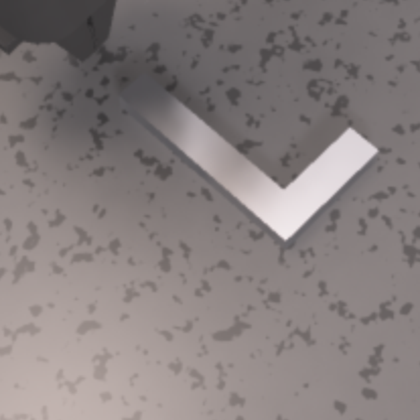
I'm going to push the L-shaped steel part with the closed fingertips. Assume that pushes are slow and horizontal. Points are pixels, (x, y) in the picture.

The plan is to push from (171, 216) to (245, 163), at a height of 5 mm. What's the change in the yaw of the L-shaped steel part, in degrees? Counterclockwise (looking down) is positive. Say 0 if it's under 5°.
0
